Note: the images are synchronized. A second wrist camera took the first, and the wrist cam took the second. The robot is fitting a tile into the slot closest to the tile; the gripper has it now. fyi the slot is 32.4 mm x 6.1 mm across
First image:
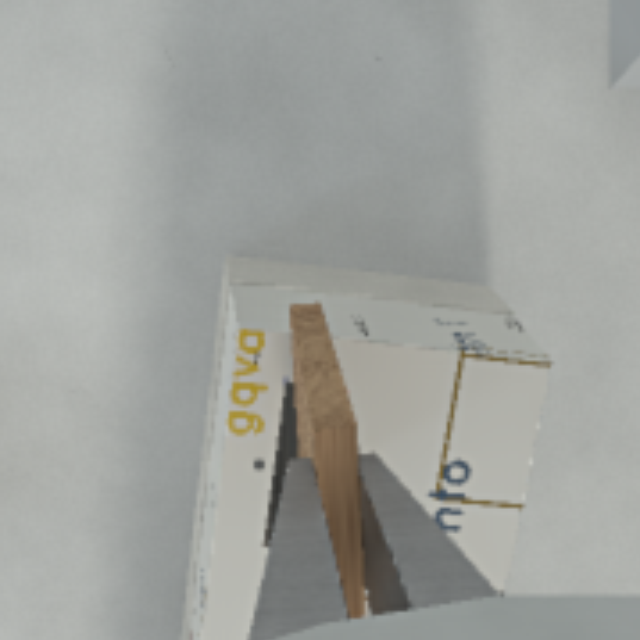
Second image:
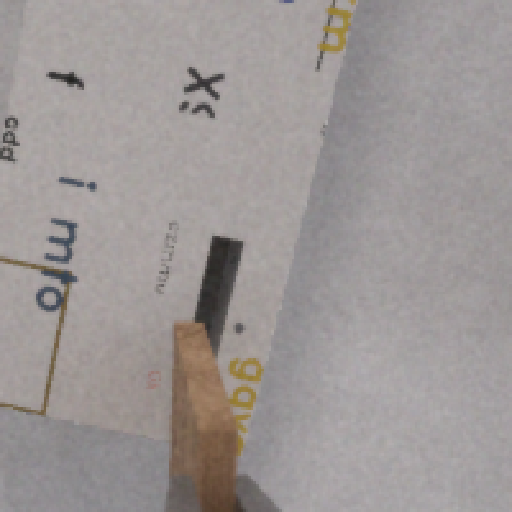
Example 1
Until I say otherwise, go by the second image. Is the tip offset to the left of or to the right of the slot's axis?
Left
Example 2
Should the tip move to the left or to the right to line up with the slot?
Right
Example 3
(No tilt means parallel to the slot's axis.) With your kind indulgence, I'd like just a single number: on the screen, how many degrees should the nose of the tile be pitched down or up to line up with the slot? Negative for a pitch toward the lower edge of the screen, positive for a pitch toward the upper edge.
-1.7°
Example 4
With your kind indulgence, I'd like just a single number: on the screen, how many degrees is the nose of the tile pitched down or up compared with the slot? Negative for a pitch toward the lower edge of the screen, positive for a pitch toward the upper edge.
+1.7°
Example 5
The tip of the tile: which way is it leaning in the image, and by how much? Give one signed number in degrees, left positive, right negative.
1.6°
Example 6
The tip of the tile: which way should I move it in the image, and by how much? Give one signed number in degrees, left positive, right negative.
-1.6°
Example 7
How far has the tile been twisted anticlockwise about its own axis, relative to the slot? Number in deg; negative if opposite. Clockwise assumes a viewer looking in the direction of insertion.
11.1
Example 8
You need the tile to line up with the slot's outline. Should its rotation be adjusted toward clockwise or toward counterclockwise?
It should be adjusted toward clockwise.
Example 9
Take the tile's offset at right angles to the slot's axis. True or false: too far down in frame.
True
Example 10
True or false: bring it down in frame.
False
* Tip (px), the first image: (310, 391)
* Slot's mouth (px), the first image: (290, 467)
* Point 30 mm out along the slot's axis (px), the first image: (304, 533)
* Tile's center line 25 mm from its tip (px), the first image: (319, 435)
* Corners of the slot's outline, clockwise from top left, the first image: (285, 381), (319, 384), (295, 549), (263, 546)
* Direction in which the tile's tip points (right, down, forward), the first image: [-0.01, -0.35, 0.94]
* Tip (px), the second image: (185, 402)
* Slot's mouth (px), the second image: (209, 321)
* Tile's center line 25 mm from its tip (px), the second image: (193, 441)
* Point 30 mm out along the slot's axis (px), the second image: (217, 353)
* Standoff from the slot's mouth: 3 mm
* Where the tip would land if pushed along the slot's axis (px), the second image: (184, 398)
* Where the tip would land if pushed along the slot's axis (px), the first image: (308, 385)
